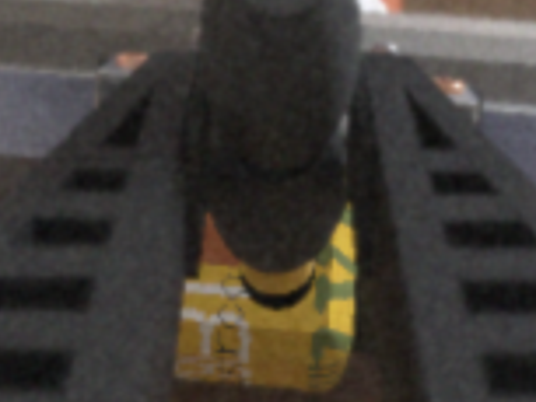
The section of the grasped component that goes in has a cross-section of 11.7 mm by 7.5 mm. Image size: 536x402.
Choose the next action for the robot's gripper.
Tilt the grasped component's rear end 5° to the near side, pivoting on its tip. Then push it straight in.

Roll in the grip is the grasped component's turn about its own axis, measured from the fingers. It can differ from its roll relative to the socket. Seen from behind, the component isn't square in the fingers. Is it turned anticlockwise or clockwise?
clockwise

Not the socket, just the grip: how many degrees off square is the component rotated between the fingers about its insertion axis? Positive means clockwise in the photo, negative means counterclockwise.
3°
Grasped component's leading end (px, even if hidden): (278,237)
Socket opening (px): (279,249)
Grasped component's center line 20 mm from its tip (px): (279,147)
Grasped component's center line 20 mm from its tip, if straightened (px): (278,167)
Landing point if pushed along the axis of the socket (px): (278,250)
